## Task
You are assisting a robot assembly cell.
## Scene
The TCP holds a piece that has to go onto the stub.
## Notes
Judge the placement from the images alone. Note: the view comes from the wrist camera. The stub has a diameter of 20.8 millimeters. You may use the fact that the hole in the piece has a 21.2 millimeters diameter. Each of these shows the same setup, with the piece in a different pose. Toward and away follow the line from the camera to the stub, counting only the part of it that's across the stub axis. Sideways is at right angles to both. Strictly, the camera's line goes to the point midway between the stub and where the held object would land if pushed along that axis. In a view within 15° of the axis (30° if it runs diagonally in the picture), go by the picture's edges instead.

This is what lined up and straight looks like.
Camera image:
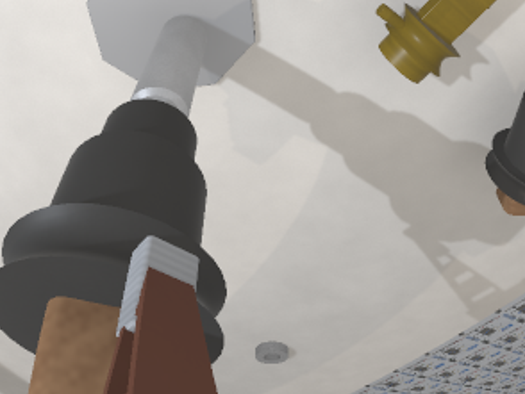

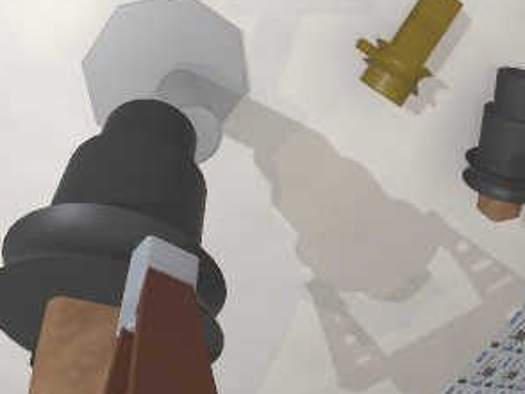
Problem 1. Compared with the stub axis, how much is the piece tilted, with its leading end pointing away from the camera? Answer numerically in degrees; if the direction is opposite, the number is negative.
-16.4

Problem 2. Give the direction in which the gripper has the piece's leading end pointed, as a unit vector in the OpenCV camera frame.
[-0.03, -0.75, 0.66]

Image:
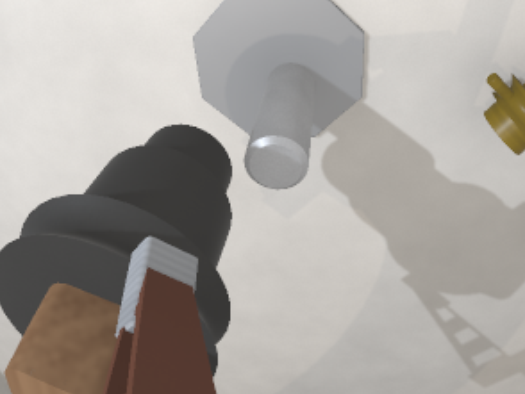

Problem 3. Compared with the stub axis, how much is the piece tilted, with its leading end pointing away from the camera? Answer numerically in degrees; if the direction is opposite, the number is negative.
2.2

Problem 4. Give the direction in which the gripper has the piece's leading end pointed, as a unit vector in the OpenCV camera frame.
[0.14, -0.63, 0.76]

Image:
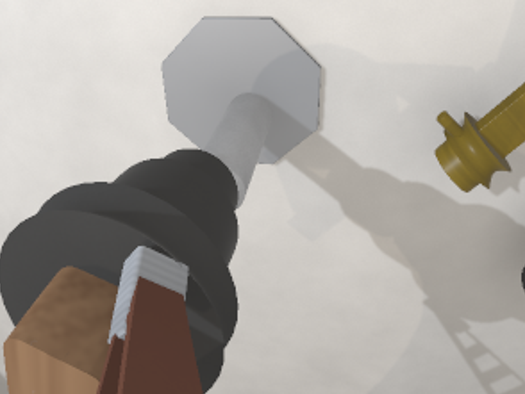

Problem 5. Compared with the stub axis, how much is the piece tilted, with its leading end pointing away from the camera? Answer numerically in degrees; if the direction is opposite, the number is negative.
9.1

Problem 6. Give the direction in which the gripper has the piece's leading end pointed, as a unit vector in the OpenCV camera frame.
[0.13, -0.49, 0.86]

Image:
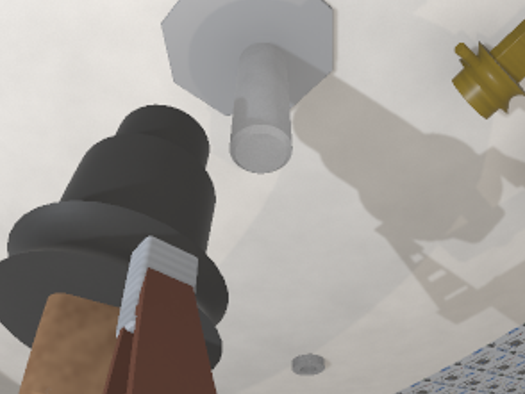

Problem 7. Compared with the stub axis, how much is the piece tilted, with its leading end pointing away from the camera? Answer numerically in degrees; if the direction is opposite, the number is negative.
1.4

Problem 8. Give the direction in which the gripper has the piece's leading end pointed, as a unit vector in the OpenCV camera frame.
[0.03, -0.73, 0.69]

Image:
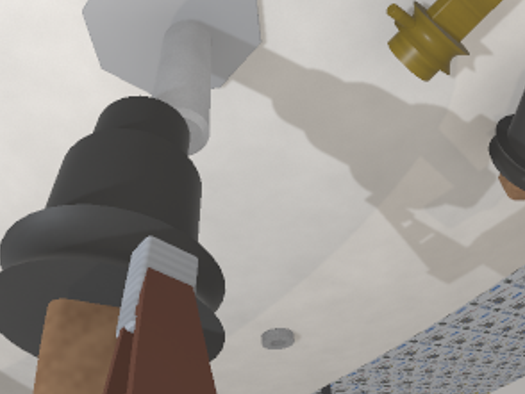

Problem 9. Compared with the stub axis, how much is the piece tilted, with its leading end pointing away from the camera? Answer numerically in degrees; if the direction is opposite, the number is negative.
1.6

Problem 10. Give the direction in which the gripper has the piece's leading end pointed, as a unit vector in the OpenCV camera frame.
[-0.06, -0.77, 0.64]

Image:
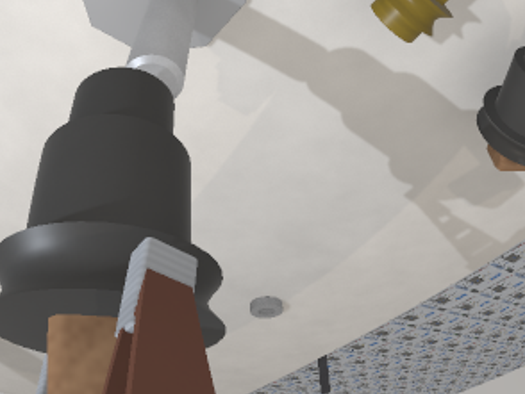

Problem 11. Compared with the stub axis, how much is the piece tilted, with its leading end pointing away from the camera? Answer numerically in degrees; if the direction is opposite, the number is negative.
-5.2

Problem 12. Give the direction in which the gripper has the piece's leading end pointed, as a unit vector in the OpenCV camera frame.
[-0.11, -0.88, 0.47]

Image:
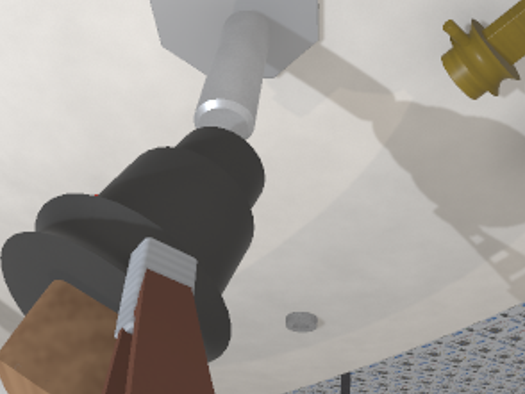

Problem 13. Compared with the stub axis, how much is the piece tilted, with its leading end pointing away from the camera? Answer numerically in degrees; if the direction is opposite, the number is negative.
11.3

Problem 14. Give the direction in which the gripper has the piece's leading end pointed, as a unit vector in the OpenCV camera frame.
[0.31, -0.61, 0.73]
